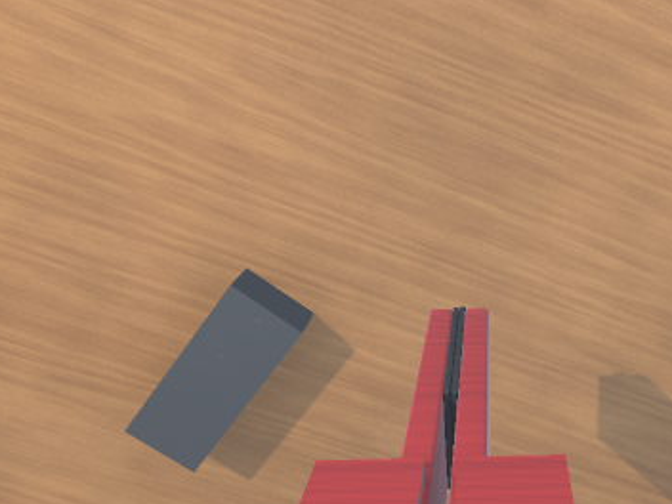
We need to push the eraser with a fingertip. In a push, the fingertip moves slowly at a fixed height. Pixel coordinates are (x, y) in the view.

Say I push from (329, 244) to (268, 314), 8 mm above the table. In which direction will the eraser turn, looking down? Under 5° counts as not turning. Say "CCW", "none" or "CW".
none
